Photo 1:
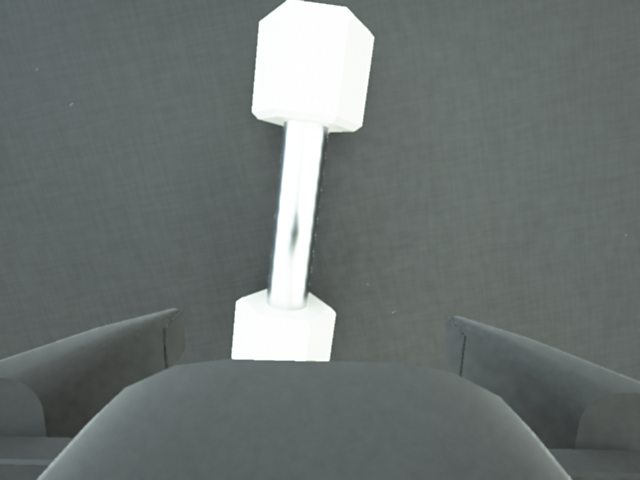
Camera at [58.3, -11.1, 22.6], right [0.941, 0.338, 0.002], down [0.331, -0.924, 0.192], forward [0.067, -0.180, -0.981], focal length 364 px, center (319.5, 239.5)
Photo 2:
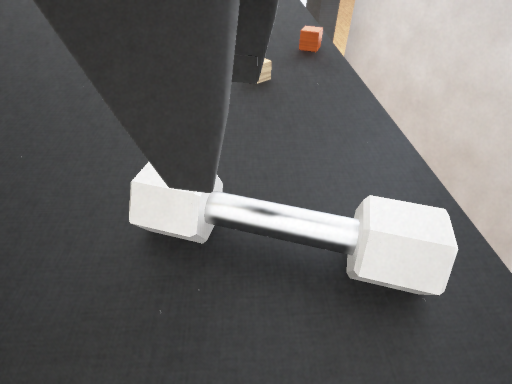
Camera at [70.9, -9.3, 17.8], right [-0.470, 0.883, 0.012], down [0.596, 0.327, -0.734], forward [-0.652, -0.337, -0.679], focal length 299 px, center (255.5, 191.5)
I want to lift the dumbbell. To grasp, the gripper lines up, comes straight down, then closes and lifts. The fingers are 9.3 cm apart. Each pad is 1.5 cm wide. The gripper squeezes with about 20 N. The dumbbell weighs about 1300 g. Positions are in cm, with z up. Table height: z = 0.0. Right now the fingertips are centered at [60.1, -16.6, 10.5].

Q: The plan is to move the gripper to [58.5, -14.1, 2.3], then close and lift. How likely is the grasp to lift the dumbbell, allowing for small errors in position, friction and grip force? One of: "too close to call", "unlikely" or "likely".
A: too close to call

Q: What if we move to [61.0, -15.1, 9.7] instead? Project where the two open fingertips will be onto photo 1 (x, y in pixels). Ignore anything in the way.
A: [225, 293] and [474, 299]

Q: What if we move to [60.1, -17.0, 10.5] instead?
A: [181, 339] and [439, 346]

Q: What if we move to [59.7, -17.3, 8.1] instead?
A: [190, 315] and [409, 321]
